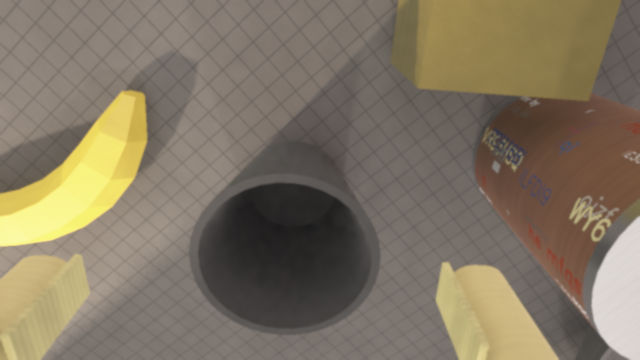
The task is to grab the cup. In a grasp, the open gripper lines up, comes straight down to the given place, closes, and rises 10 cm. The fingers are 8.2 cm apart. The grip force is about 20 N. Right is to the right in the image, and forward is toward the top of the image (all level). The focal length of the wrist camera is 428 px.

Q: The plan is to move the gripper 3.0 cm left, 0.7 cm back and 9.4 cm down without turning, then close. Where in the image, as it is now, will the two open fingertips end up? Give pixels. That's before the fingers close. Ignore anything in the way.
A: (125, 159) and (312, 164)

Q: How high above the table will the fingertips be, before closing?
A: 3.9 cm

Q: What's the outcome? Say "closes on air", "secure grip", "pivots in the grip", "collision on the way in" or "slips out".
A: collision on the way in

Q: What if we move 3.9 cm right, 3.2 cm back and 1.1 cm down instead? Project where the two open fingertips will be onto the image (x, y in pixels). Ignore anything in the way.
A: (267, 342) and (551, 347)

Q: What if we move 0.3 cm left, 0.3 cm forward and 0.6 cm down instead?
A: (81, 247) and (420, 255)

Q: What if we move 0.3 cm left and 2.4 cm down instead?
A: (119, 223) and (407, 230)

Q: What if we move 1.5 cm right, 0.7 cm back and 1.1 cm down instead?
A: (169, 271) and (479, 278)

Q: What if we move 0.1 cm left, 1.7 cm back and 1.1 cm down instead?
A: (117, 302) and (417, 308)

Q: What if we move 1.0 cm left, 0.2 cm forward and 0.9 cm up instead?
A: (16, 289) and (404, 297)

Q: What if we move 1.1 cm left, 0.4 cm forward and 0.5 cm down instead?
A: (47, 248) and (389, 255)

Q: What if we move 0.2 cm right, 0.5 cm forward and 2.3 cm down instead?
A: (131, 209) and (426, 216)
